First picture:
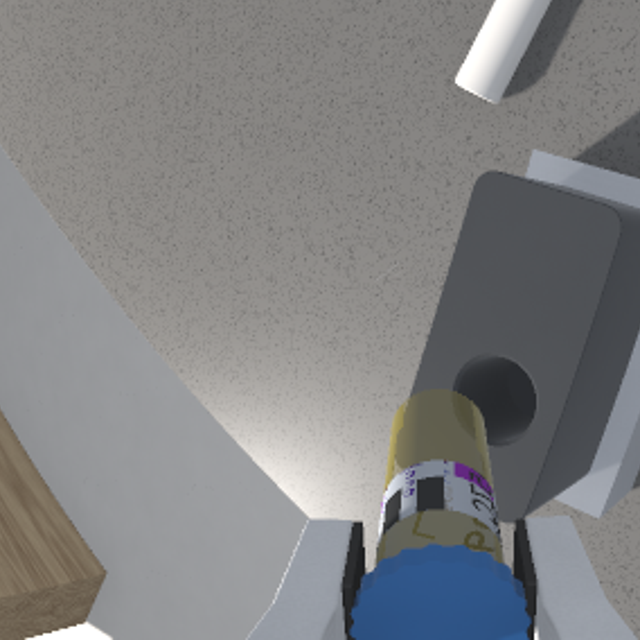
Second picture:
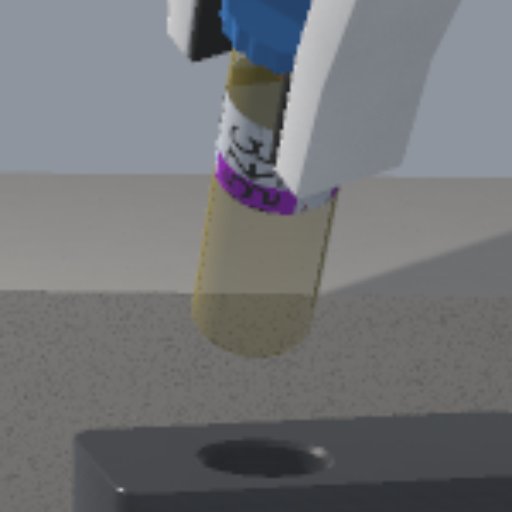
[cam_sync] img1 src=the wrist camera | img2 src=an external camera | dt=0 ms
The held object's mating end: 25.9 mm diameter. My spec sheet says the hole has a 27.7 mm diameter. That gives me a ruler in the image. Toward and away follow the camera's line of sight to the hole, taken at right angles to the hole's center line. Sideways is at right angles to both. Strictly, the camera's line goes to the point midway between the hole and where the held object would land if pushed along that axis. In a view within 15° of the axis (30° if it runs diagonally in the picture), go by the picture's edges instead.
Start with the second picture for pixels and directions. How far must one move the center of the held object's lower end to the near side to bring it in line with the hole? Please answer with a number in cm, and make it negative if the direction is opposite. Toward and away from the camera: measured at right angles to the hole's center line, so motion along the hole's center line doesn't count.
-0.1

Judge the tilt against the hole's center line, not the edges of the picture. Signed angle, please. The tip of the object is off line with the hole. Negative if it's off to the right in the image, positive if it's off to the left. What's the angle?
6°

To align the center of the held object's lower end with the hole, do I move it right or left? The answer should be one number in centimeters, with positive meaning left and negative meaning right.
-0.4

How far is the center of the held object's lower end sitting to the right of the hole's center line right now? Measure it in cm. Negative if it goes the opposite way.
-0.4

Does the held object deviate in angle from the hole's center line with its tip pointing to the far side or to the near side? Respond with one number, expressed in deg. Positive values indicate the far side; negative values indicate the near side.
33

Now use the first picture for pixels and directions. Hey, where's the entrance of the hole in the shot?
[494, 400]

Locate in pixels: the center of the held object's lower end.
[438, 429]

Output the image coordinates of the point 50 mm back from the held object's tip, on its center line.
[439, 523]

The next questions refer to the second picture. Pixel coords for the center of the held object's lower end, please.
[252, 315]

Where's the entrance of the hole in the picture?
[264, 457]

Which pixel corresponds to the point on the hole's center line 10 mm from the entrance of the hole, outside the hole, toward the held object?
[266, 413]

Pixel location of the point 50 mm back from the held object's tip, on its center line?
[282, 145]

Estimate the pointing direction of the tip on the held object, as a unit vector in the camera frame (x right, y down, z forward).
[-0.02, 0.64, 0.77]

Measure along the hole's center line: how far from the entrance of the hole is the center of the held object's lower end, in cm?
3.2 cm

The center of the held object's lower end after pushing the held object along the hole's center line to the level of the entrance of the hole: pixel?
[247, 458]

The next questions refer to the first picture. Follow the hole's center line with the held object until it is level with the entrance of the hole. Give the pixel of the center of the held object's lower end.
[490, 411]

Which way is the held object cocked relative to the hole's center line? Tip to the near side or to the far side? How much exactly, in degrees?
Far side, 24 degrees
